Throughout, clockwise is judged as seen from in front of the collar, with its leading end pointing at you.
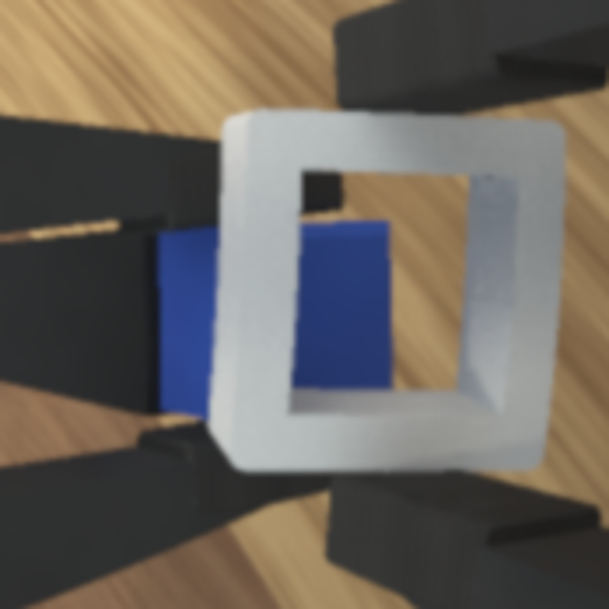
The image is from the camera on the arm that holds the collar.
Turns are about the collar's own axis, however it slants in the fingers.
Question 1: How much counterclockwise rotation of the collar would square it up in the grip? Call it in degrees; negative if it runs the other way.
-1.5

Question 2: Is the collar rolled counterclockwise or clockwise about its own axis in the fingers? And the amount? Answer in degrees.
1.5 deg counterclockwise
